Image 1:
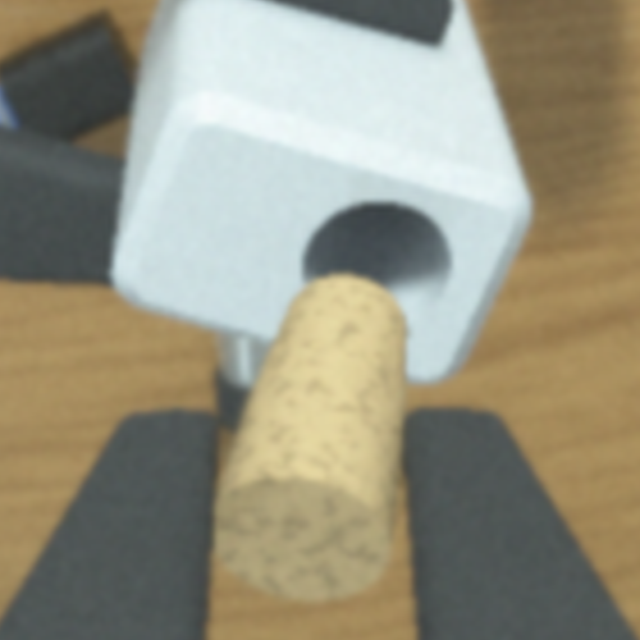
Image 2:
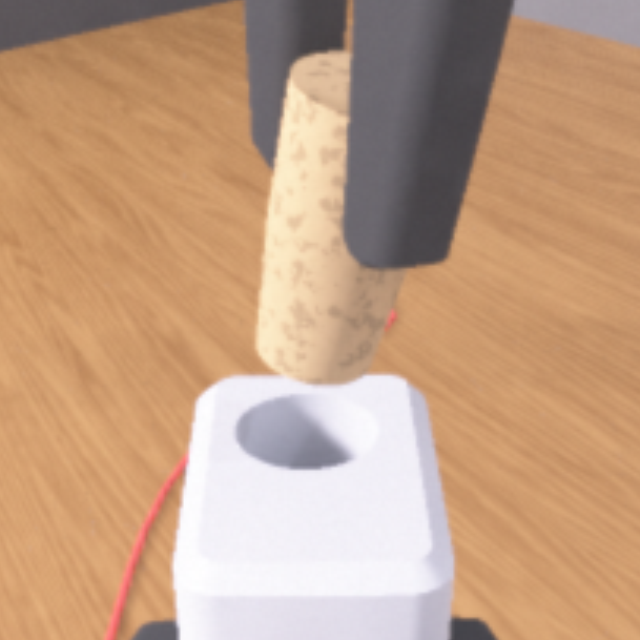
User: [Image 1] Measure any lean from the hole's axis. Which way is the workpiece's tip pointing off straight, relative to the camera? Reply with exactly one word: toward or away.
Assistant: toward
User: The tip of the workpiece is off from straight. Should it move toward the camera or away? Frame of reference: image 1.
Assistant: away
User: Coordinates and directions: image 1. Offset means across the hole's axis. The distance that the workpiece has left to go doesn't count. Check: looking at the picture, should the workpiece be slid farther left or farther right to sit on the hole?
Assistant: Farther right
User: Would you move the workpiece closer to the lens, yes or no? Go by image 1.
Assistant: No
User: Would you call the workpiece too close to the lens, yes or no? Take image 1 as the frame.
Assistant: Yes
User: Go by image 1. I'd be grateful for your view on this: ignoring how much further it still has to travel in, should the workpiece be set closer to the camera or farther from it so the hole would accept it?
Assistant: farther
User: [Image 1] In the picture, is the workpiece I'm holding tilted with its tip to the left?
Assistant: No
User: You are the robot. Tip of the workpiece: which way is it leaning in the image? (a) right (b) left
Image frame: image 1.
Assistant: a
